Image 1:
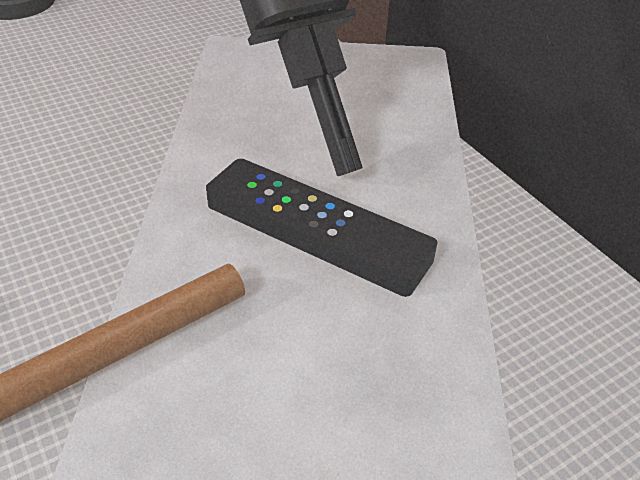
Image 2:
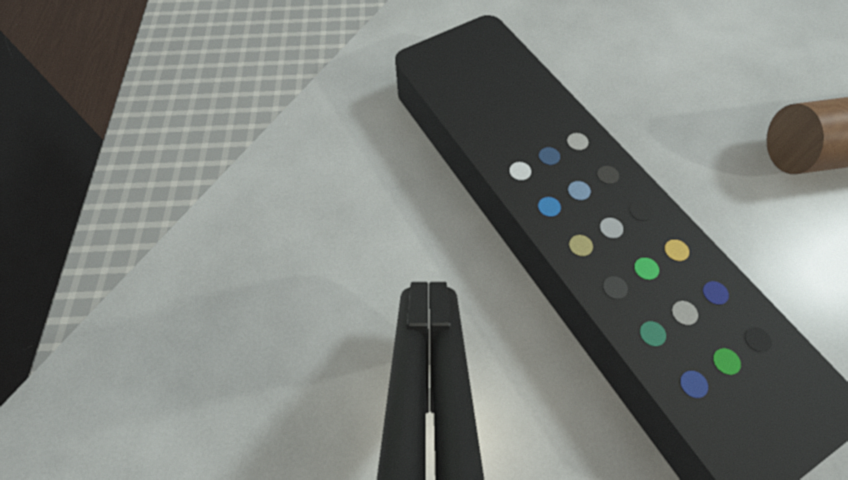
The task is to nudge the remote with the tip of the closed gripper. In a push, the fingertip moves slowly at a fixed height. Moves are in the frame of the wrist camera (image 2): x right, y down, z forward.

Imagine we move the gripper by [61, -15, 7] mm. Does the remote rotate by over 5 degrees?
Yes.
